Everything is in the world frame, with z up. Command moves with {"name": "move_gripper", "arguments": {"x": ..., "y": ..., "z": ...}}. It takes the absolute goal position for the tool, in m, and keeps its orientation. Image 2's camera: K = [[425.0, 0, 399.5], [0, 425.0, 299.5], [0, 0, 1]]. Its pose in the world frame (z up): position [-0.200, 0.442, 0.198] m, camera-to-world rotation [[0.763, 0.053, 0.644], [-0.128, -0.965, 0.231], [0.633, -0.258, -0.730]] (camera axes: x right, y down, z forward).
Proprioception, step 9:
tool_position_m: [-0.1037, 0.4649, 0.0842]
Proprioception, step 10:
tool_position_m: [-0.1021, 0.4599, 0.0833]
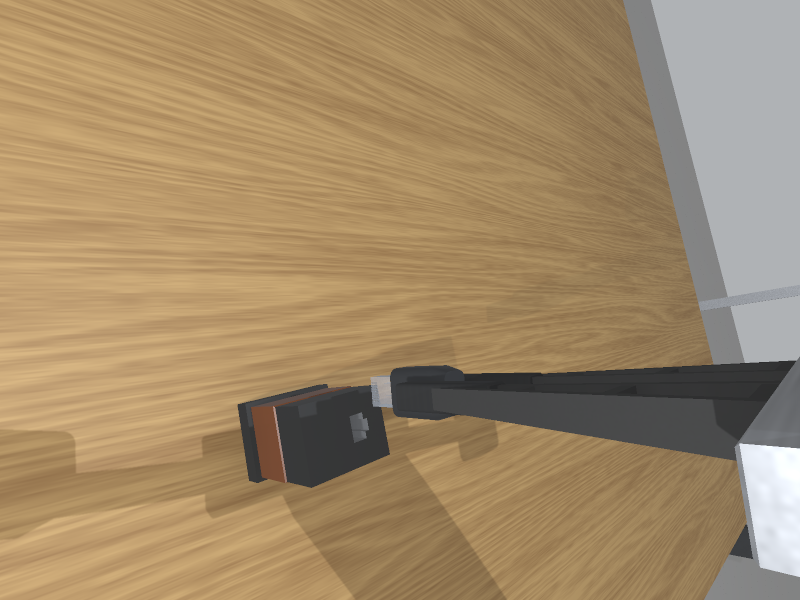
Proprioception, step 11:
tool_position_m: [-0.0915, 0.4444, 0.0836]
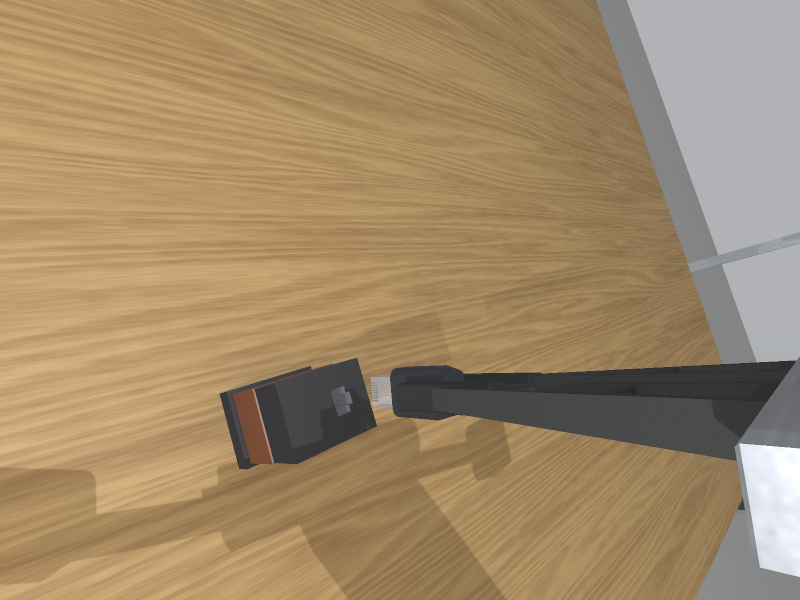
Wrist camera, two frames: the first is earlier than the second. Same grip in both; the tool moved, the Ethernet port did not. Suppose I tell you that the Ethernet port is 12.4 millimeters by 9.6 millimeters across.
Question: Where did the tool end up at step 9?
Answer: [-0.1037, 0.4649, 0.0842]

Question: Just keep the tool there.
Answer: {"name": "move_gripper", "arguments": {"x": -0.0915, "y": 0.4444, "z": 0.0836}}
